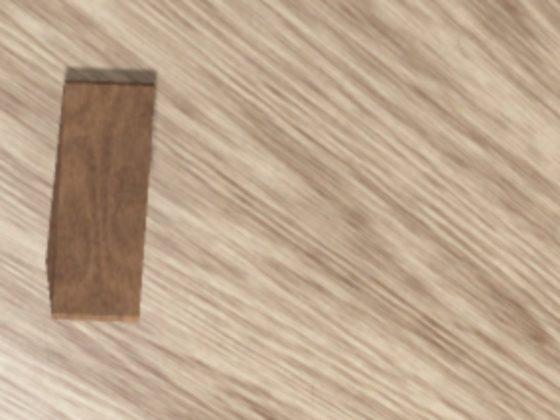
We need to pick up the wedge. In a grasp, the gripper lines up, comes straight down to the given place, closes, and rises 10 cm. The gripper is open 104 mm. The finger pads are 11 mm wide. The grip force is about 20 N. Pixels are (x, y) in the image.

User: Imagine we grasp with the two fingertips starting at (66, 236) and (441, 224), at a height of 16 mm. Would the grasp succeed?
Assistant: No
